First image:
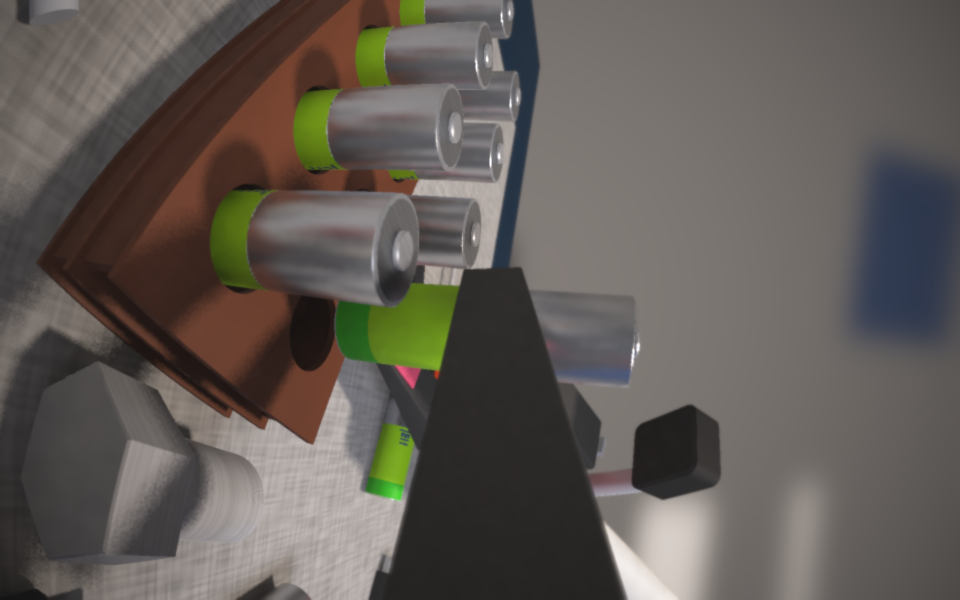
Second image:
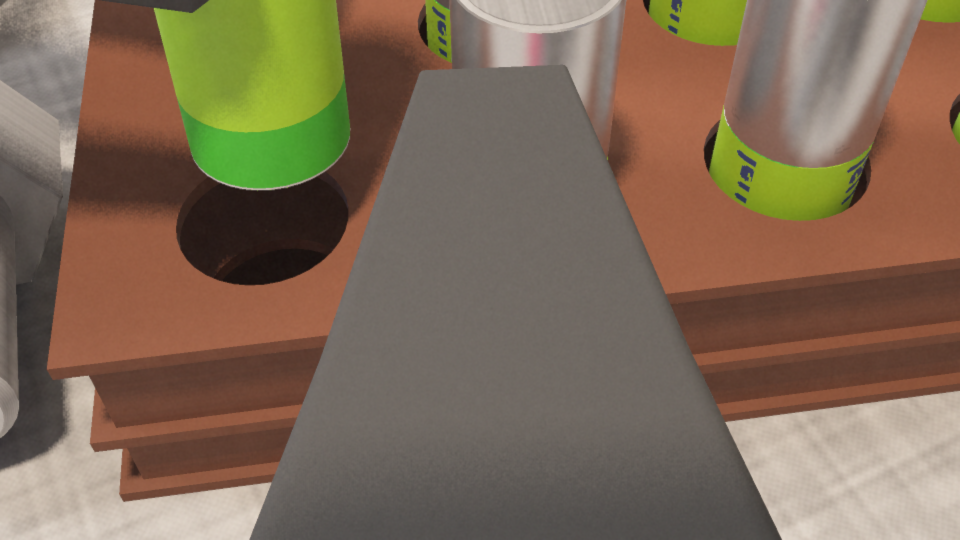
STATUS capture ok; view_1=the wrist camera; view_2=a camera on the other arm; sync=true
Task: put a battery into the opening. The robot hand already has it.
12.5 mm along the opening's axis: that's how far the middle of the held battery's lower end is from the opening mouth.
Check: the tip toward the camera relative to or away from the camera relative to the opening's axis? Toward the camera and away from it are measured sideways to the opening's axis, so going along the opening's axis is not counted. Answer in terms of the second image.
away
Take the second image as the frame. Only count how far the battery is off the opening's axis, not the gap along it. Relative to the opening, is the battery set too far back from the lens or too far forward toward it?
Too far back from the lens, 2.1 mm.
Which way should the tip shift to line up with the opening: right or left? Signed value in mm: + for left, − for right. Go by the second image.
3.6
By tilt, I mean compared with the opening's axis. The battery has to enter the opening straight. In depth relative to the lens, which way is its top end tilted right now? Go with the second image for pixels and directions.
Away from the lens
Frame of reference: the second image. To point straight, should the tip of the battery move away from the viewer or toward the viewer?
away
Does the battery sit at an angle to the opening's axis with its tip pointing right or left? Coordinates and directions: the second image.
left
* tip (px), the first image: [354, 319]
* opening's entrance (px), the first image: [314, 328]
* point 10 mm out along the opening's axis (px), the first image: [345, 334]
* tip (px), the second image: [271, 138]
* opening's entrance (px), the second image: [262, 218]
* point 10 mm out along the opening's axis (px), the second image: [250, 167]
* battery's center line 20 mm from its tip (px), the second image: [247, 9]
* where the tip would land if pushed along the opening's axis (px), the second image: [285, 201]
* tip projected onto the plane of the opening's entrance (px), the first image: [315, 313]
